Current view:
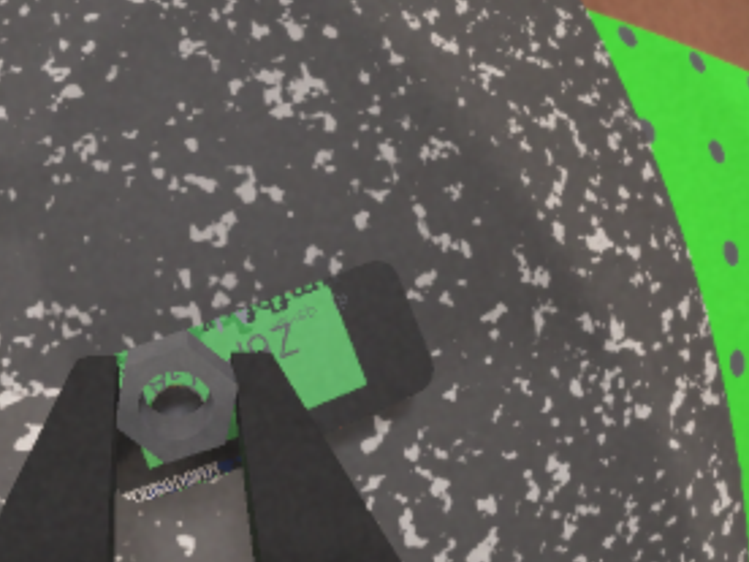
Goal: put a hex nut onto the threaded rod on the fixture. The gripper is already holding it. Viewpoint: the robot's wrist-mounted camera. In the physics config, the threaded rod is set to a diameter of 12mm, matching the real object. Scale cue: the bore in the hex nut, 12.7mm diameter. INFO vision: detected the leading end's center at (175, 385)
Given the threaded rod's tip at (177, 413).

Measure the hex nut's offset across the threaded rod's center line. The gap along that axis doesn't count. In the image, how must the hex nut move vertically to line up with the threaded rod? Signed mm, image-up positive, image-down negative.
-5 mm

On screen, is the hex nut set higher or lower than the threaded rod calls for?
higher

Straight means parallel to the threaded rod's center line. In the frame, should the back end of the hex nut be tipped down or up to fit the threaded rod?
up

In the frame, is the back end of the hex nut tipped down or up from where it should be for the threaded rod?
down
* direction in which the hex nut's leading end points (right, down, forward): [-0.08, -0.13, 0.99]
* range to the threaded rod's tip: 12.1 cm
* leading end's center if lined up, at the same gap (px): (178, 414)
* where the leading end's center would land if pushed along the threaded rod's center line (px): (175, 386)
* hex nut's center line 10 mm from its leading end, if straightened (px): (175, 384)
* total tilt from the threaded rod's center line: 22 degrees
